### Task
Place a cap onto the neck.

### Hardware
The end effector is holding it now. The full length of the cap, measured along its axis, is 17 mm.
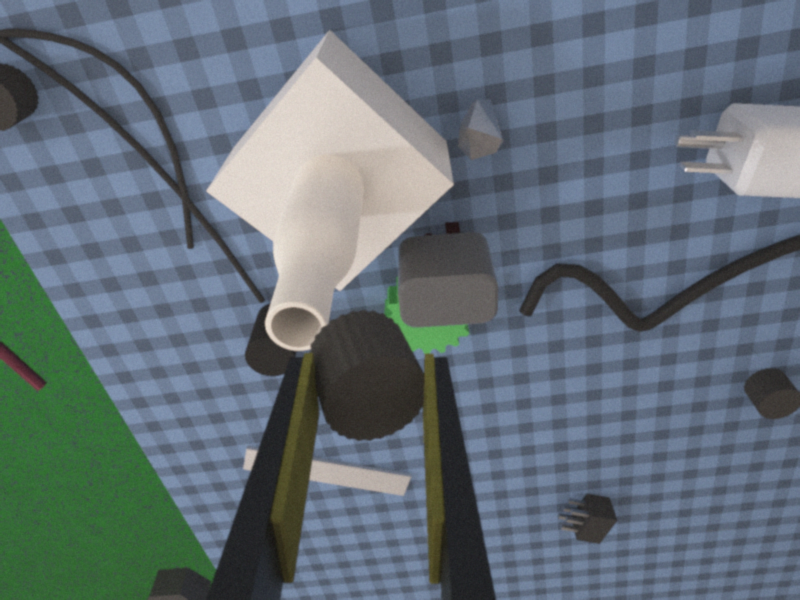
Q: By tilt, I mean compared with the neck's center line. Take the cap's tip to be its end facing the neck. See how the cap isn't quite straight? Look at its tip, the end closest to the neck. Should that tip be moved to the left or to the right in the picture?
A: Right
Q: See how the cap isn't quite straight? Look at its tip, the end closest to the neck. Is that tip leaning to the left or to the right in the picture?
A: Left
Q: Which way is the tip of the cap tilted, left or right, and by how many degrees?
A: Left, 16 degrees
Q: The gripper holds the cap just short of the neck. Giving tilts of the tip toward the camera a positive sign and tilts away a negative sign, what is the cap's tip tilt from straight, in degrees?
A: -5°
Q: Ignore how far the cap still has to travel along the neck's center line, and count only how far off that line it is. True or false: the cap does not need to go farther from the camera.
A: False
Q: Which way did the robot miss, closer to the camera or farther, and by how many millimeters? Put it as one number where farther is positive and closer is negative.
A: -9 mm
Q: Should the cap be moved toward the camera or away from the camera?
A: away from the camera
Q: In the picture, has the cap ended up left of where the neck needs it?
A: No
